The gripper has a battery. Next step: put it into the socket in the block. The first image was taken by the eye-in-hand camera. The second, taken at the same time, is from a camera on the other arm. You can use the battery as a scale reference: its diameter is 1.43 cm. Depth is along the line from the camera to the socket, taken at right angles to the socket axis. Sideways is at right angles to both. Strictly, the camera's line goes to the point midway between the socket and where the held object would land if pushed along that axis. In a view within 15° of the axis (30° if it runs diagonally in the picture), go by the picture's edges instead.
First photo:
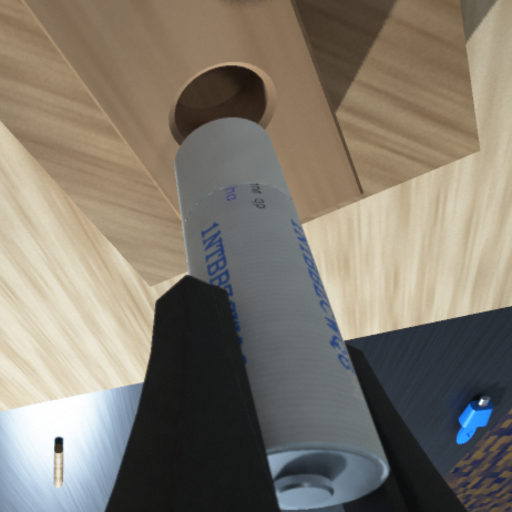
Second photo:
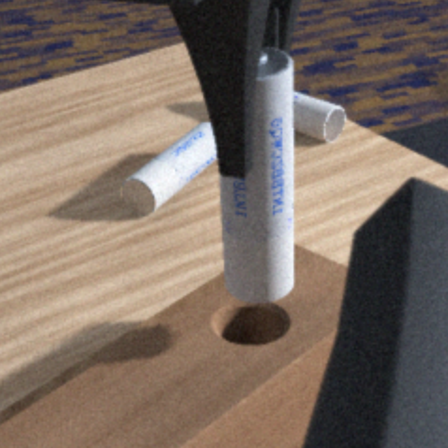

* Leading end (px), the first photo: [222, 159]
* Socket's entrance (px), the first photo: [221, 112]
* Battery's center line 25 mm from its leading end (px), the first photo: [251, 278]
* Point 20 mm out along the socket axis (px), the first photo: [247, 192]
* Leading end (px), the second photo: [259, 283]
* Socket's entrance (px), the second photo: [251, 321]
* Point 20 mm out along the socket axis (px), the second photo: [251, 241]
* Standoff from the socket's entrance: 10.5 mm
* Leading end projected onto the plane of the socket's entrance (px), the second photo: [258, 324]
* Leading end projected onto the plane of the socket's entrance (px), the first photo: [211, 120]
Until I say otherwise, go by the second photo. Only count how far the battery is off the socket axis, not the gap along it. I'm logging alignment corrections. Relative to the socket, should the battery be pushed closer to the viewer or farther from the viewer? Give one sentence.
It should be pushed farther from the viewer.
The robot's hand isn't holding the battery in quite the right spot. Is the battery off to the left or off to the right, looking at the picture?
It's off to the right.
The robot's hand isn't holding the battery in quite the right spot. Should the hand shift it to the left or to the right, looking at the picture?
It should shift it to the left.
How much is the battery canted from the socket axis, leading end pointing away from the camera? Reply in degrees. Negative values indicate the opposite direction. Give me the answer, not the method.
3
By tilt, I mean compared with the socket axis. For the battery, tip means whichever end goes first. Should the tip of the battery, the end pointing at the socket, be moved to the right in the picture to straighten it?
No
